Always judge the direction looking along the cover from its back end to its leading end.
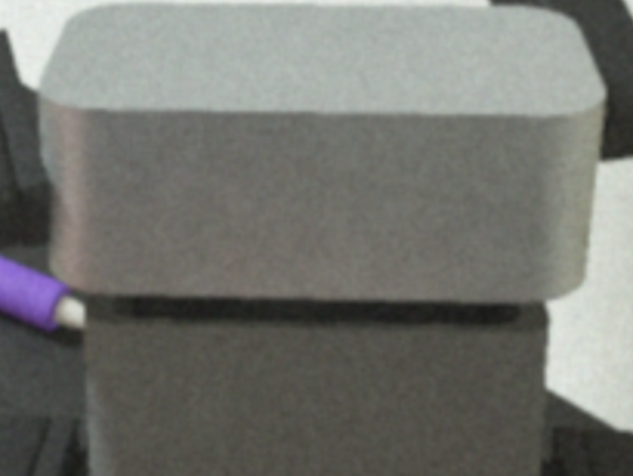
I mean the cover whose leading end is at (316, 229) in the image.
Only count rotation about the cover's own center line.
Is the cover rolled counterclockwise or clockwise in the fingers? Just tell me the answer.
clockwise
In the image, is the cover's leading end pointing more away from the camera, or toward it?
away
